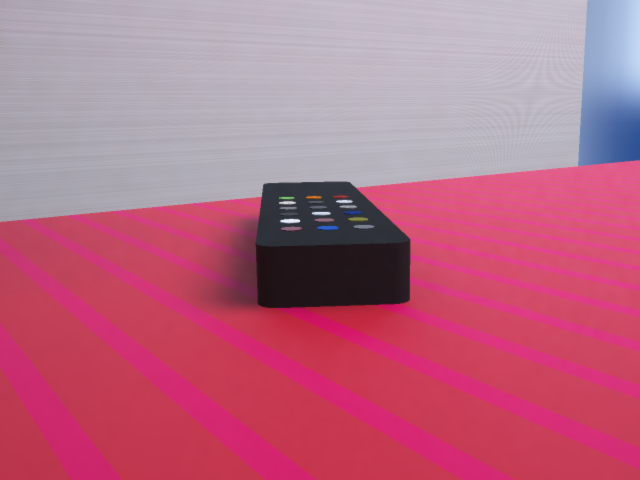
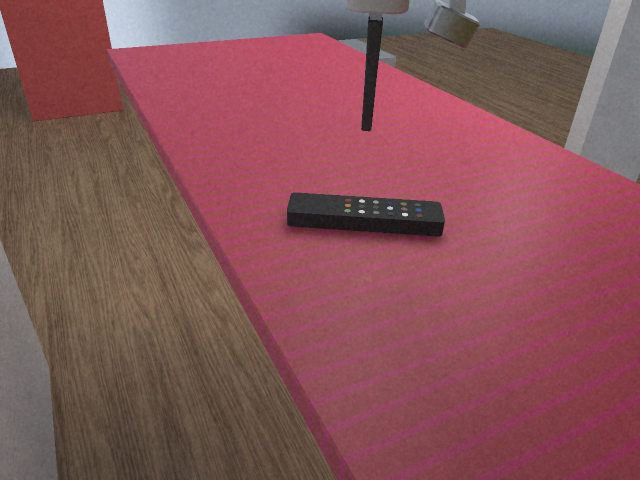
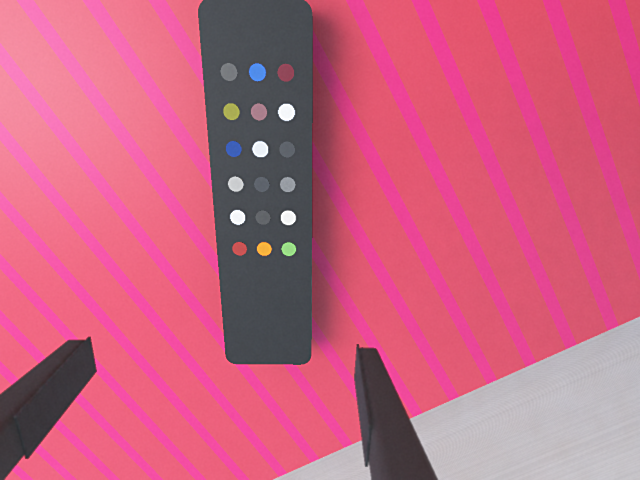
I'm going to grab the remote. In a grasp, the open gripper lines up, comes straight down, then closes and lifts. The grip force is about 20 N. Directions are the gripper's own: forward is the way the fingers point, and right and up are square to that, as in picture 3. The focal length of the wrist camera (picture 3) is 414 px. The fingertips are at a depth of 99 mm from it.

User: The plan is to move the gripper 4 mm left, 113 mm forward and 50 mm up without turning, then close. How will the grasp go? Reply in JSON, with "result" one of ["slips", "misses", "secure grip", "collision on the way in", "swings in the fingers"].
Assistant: {"result": "secure grip"}

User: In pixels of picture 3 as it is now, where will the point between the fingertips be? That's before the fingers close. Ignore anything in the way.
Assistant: (264, 113)

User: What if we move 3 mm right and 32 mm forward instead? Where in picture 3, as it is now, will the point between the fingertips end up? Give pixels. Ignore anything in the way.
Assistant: (258, 294)

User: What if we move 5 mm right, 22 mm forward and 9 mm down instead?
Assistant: (259, 339)

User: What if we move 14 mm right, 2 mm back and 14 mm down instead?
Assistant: (283, 414)

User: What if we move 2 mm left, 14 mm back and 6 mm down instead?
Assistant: (201, 422)
